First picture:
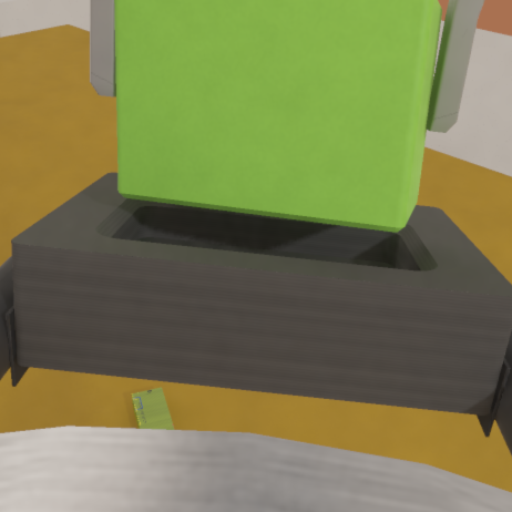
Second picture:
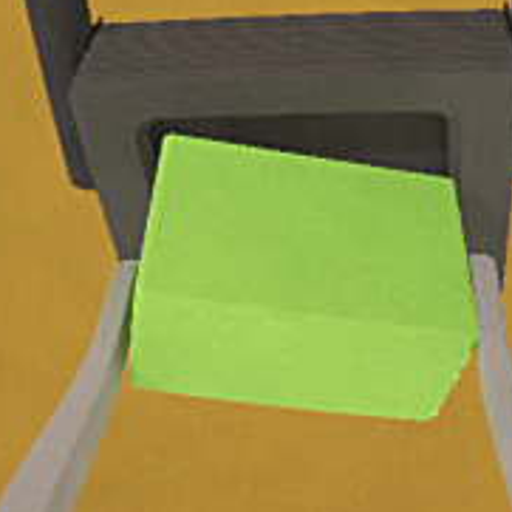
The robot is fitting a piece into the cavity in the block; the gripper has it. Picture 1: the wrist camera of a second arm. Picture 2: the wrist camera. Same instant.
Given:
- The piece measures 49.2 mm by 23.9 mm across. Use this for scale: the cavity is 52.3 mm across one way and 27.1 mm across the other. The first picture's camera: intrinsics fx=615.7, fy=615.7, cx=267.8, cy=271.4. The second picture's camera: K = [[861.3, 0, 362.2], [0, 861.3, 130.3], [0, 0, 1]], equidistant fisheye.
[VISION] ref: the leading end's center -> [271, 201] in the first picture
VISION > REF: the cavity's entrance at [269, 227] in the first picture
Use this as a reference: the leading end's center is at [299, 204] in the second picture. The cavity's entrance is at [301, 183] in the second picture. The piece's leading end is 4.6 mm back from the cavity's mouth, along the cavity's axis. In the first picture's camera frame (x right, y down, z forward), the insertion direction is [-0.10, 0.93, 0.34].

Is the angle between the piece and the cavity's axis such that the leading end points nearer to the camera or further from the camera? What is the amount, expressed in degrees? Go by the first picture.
nearer, 2°
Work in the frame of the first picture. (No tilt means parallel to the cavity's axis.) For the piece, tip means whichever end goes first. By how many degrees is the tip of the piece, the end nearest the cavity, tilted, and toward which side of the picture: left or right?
3° to the right
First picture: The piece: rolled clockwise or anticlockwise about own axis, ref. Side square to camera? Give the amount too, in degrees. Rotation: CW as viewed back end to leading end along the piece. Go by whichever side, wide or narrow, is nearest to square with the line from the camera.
clockwise, 17°
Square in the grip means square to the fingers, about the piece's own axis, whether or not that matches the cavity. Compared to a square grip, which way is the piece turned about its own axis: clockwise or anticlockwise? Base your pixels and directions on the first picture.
clockwise
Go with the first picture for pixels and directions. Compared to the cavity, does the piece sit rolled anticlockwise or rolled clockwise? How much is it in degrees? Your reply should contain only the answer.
clockwise, 16°
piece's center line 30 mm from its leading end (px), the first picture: [282, 21]
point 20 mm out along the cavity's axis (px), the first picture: [281, 114]
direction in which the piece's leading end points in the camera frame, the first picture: [-0.06, 0.95, 0.31]
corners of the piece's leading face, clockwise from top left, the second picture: [171, 134], [448, 178], [412, 262], [159, 226]
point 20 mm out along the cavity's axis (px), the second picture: [293, 266]
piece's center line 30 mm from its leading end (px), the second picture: [298, 344]
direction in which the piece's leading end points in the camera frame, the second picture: [-0.04, -0.64, 0.77]
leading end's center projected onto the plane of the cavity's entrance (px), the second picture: [301, 186]
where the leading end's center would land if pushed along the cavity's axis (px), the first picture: [269, 226]
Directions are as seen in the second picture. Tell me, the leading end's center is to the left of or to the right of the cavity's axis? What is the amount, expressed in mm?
right, 0.1 mm
